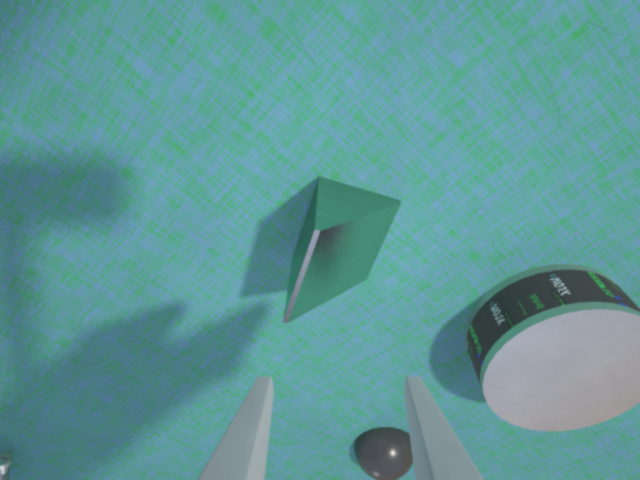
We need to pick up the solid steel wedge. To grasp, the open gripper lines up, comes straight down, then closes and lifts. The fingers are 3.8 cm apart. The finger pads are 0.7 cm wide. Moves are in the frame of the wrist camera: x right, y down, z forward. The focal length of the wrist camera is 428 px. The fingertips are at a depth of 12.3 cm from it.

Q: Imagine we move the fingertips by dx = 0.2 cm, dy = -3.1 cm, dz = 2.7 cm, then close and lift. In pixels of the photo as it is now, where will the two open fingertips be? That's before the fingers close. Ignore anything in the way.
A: (286, 269) and (394, 268)

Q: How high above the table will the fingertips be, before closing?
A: 5.8 cm

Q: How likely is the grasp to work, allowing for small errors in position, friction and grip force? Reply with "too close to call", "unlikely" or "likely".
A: unlikely

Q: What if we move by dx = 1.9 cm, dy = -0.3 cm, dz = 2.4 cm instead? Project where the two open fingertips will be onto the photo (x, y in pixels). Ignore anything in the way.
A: (336, 350) and (447, 350)

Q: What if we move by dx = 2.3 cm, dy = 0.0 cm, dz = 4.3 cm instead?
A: (344, 346) and (443, 346)

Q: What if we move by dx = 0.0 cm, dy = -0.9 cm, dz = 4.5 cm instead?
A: (285, 321) and (382, 321)
